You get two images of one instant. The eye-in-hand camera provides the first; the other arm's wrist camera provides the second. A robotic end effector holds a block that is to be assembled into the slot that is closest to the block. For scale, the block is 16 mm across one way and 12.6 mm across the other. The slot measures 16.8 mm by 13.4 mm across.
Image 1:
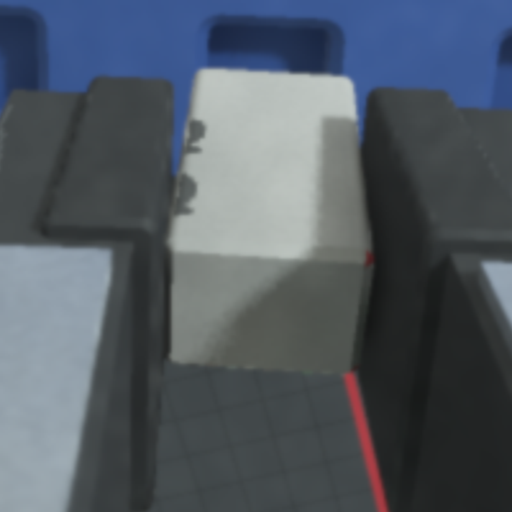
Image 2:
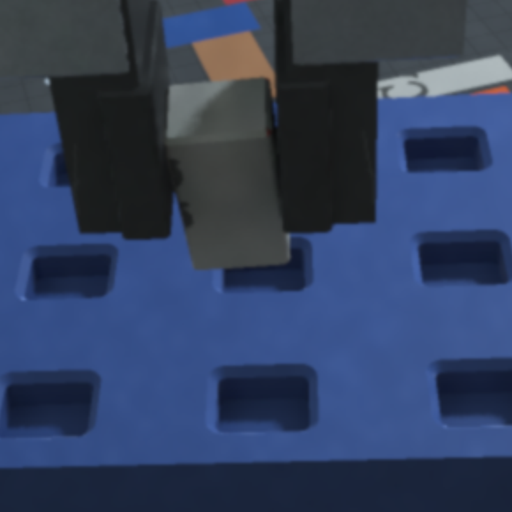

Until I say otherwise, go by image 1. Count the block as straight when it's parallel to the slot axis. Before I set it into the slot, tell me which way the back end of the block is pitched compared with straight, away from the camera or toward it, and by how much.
Away from the camera by 8.8°

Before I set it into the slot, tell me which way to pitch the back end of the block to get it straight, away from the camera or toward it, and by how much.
Toward the camera by 8.8°

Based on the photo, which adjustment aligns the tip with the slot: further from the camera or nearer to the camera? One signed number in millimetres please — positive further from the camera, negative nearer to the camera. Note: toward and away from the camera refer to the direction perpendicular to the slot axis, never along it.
5

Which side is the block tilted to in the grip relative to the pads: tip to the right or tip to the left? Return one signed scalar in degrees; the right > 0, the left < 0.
3.3

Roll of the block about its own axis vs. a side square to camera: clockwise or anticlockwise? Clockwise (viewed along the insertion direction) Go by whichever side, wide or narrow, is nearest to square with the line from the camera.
clockwise

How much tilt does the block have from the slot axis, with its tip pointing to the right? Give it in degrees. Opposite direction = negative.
5.6

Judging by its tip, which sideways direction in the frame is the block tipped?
Right
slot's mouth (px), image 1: [268, 77]
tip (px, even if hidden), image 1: [270, 124]
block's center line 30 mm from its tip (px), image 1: [264, 308]
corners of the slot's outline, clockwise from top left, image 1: [208, 26], [333, 31], [325, 125], [204, 121]
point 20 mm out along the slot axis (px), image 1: [277, 125]
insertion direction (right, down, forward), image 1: [-0.02, -0.35, 0.94]
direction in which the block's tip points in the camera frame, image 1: [0.05, -0.50, 0.86]
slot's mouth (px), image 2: [262, 397]
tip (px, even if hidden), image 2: [241, 240]
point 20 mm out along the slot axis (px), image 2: [256, 317]
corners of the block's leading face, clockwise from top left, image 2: [199, 218], [284, 212], [285, 263], [197, 269]
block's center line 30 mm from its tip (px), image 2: [217, 110]
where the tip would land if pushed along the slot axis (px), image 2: [252, 379]
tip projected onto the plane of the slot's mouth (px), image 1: [256, 43]

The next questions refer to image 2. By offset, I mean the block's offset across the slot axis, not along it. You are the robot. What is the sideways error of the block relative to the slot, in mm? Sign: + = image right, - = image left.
-2 mm

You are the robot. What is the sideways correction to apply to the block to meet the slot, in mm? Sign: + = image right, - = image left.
+2 mm
